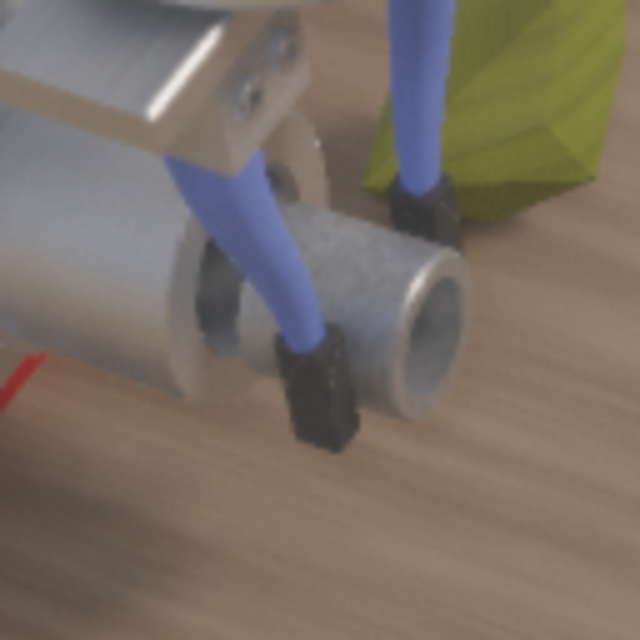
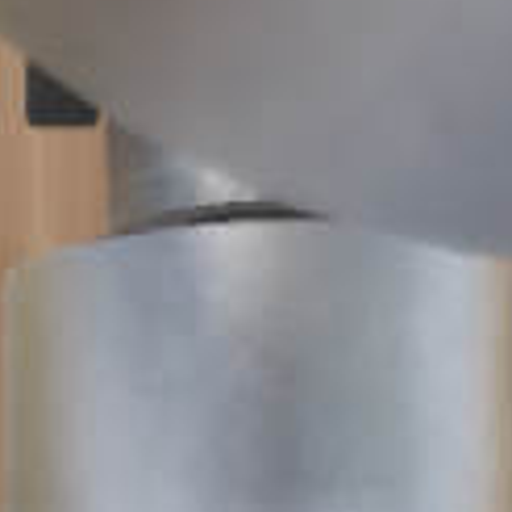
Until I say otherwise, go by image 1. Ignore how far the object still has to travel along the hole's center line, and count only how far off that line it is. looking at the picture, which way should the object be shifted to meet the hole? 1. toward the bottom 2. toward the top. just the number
2

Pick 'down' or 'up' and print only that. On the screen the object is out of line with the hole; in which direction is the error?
down

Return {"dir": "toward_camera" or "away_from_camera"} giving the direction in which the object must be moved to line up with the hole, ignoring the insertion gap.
{"dir": "toward_camera"}

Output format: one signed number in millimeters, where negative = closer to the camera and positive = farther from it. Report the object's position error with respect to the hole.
2

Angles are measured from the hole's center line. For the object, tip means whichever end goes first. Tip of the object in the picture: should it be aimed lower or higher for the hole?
higher

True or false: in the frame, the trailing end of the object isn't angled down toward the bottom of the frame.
True

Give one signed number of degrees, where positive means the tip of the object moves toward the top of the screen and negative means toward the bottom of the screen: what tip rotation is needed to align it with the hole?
2.0
